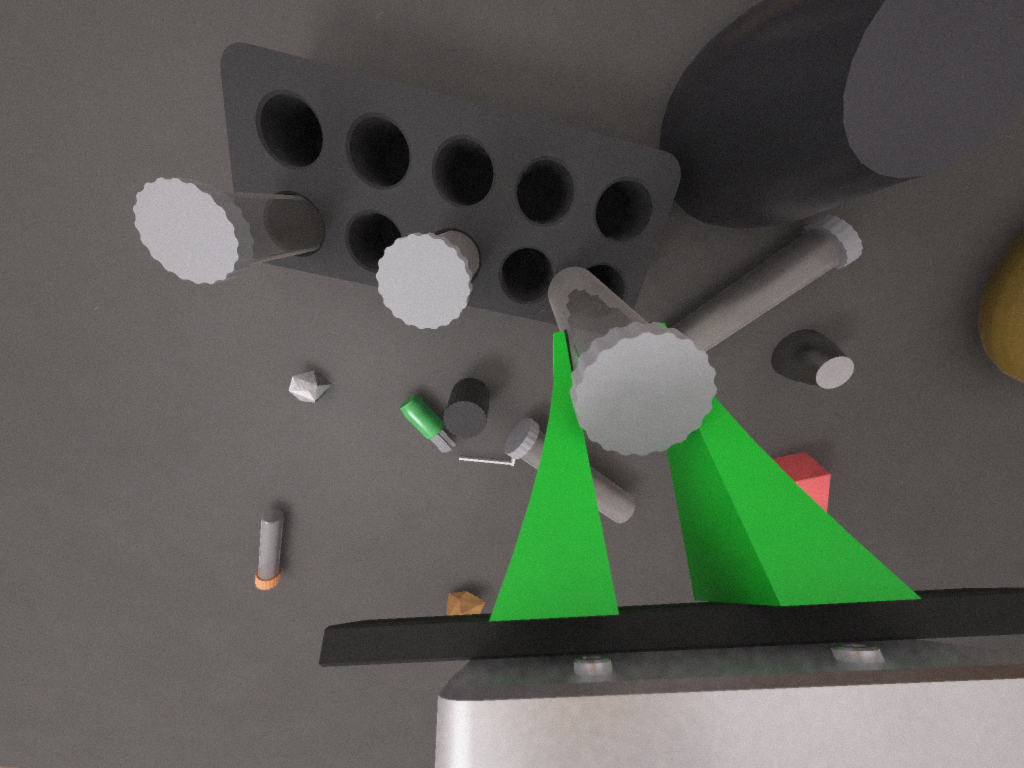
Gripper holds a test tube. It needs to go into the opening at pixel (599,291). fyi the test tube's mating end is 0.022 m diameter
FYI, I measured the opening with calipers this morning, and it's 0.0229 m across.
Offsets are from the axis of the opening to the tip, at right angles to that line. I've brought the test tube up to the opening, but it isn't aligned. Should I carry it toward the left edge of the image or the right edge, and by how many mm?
The right edge, 12.0 mm

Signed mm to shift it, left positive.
-12.0 mm

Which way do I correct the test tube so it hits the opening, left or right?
right
